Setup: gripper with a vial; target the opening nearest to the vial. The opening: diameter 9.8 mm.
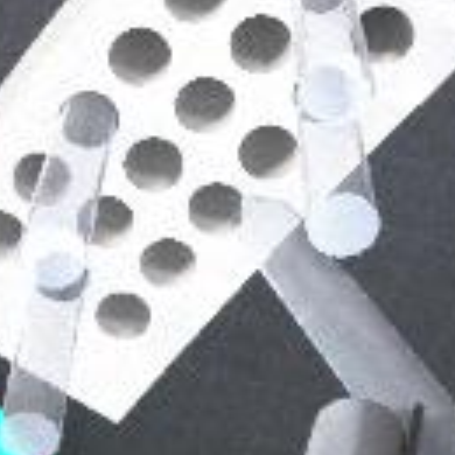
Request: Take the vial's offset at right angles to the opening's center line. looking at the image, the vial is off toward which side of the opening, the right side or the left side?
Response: the left side
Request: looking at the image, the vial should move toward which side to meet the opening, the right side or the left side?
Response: the right side
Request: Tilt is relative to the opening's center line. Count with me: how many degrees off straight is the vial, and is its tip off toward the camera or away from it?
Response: 4 degrees, toward the camera.
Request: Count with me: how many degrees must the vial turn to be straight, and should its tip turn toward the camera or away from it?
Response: 4 degrees, away from the camera.
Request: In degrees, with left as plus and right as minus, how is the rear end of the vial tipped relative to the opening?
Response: -21°
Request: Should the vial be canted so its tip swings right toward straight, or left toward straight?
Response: Right
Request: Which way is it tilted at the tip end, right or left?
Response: left
